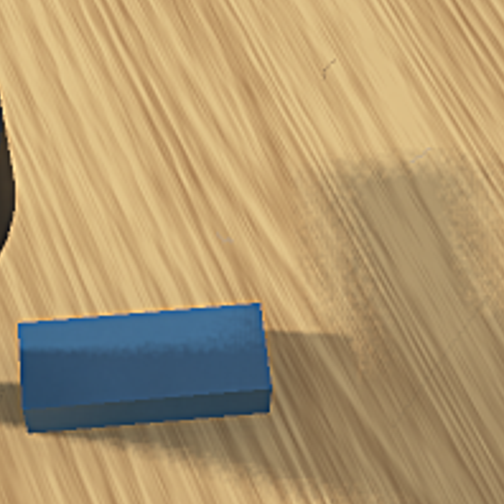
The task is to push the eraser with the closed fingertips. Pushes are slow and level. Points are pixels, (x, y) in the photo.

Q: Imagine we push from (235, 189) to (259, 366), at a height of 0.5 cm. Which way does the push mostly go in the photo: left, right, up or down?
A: down

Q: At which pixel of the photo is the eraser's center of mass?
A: (144, 368)

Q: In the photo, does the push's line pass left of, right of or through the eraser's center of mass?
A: Right of it

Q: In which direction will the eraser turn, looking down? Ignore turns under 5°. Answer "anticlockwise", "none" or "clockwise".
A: clockwise
